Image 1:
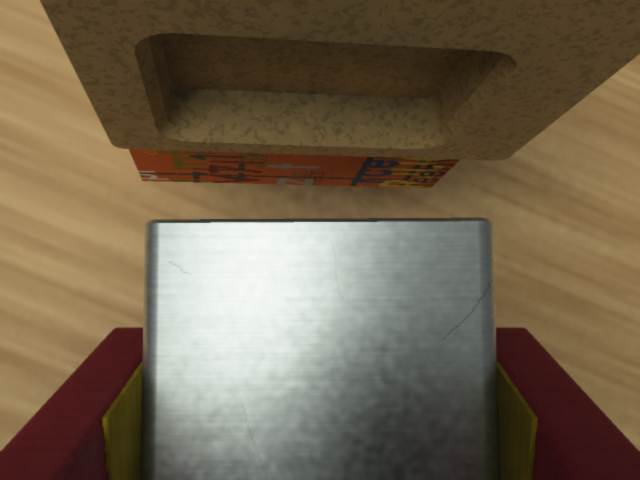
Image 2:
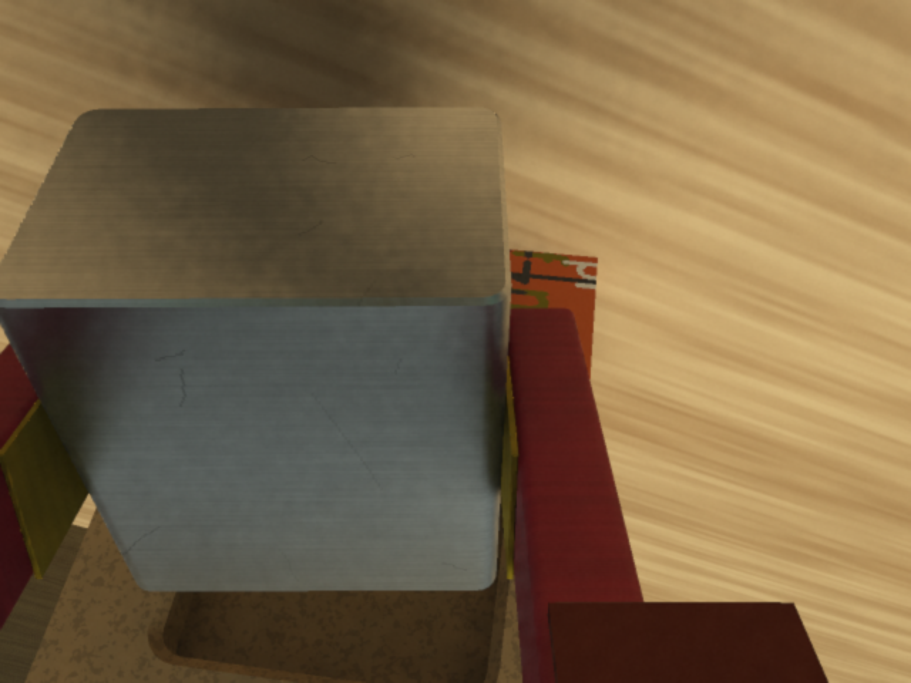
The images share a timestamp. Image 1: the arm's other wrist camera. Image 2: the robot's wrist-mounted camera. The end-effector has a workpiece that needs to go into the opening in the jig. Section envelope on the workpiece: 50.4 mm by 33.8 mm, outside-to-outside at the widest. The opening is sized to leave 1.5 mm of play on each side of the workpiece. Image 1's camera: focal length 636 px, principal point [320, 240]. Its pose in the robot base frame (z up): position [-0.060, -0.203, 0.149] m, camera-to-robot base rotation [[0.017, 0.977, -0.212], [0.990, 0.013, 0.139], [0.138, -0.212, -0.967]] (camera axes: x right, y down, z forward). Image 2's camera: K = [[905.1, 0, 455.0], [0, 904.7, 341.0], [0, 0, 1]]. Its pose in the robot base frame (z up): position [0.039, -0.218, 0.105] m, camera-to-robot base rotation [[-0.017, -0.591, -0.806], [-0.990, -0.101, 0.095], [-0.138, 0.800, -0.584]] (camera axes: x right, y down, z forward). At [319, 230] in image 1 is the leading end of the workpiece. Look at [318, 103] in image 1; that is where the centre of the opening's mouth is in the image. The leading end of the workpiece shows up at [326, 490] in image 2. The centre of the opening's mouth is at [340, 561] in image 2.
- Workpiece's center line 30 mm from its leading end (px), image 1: [320, 412]
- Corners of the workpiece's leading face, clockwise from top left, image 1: [145, 219], [492, 217], [446, 238], [191, 239]
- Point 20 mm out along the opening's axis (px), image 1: [320, 216]
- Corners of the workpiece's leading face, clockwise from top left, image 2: [185, 407], [487, 405], [492, 588], [137, 589]
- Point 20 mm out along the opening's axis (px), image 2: [324, 509]
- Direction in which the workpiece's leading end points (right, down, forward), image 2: [0.01, 0.69, 0.72]
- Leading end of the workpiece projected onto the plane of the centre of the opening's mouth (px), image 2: [343, 548]
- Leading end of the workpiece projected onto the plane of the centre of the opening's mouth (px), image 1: [316, 108]
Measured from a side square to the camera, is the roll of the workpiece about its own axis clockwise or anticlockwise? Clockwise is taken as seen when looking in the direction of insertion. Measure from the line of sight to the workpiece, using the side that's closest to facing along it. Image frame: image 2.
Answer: Clockwise
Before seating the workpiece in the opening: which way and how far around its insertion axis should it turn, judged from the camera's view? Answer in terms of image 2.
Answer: clockwise 8°
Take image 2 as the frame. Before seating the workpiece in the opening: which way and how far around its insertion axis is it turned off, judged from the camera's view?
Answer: counterclockwise 8°
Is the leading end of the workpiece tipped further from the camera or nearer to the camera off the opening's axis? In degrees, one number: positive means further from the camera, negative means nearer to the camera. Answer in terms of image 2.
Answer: -7
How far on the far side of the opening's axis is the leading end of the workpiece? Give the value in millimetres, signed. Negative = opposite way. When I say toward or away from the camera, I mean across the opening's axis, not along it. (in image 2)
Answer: 2.0
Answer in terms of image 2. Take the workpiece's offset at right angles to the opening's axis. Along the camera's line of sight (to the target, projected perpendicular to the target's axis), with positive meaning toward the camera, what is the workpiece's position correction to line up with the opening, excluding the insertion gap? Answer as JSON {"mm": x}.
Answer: {"mm": 2.0}
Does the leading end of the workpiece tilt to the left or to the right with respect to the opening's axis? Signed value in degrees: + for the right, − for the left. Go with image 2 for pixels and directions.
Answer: -3
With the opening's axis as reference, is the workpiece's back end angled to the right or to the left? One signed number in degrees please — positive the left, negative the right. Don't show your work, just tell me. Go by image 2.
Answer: -3
